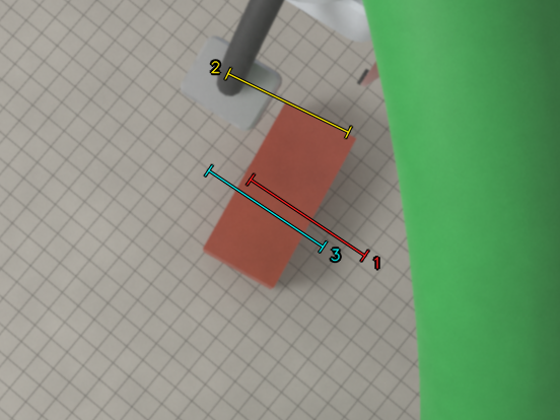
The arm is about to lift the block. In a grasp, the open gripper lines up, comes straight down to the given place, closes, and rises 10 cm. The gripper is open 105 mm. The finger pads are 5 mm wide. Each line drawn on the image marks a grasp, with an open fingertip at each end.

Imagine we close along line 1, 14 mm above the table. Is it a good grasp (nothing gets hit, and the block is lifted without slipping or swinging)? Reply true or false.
false
